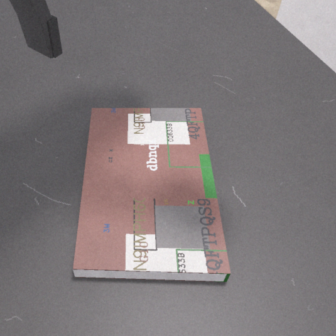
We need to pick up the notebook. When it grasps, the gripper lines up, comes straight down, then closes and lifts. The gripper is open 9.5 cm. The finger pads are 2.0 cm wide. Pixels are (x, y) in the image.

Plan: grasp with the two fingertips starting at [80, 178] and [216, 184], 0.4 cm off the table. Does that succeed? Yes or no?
Yes
